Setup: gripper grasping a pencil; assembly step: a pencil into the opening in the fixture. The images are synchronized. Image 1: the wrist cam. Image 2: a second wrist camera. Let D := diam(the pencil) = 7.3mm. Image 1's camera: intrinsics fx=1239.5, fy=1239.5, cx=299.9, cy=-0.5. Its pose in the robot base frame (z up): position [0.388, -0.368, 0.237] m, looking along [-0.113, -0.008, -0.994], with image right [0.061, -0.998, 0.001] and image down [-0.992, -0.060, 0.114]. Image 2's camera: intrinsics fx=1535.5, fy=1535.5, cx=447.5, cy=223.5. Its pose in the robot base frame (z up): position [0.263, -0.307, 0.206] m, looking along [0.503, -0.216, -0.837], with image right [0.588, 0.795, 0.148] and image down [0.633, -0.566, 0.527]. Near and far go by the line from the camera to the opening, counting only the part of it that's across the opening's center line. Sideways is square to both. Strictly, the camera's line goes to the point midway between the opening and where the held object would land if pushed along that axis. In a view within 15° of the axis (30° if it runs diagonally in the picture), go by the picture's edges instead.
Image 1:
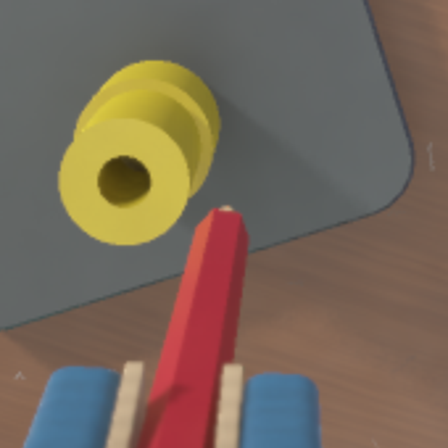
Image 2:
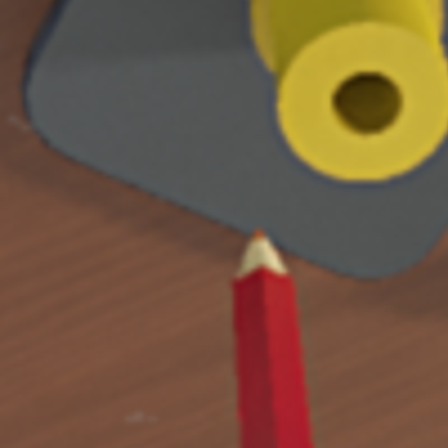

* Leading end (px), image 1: (228, 208)
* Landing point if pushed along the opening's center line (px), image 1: (231, 189)
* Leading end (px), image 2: (257, 232)
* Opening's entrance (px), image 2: (367, 103)
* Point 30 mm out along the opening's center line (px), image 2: (399, 246)

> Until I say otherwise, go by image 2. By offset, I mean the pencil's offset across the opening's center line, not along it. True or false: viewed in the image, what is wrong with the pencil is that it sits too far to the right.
False
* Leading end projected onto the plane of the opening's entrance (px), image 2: (254, 185)
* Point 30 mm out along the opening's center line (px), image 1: (91, 242)
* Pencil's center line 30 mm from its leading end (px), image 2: (272, 403)
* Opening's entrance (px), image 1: (124, 181)
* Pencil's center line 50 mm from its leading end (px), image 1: (201, 341)

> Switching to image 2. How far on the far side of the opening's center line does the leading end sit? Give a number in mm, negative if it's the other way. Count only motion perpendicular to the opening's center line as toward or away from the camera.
+8.5

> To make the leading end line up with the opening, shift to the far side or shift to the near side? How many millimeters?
Near side, 8.5 mm
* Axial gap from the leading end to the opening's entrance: 10.1 mm
